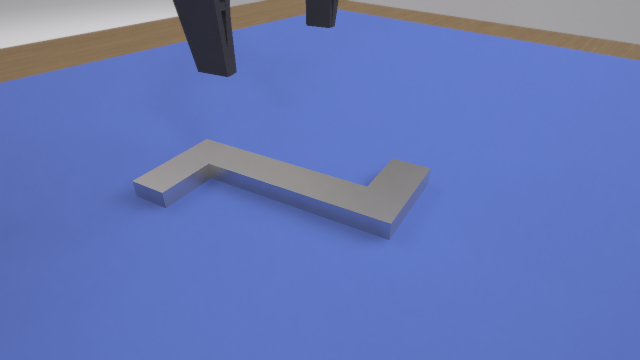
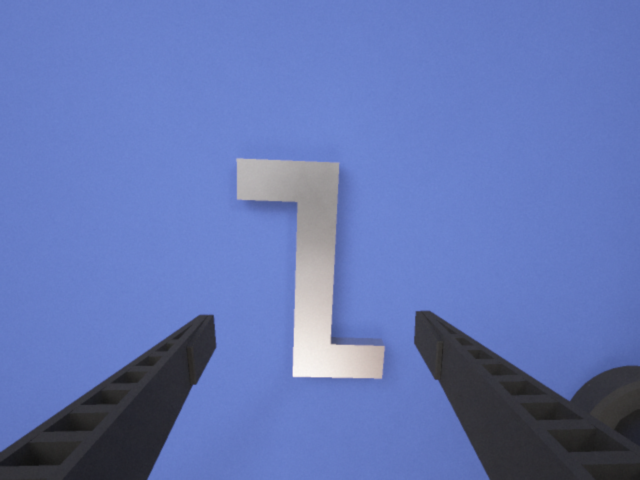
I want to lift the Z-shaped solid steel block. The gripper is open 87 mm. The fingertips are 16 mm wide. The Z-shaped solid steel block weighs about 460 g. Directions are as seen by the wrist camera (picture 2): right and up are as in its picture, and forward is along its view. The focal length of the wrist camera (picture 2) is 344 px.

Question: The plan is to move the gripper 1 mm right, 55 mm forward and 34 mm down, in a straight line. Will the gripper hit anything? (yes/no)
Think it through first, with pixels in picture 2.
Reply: Path of the gripper's tip: [315, 328] to [318, 362]
Height above the table: 87 mm to 40 mm
Nothing is in the way.
Answer: no

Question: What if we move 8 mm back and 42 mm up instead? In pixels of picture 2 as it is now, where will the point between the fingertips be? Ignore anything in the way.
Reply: [315, 233]

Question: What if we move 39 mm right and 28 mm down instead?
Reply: [404, 393]
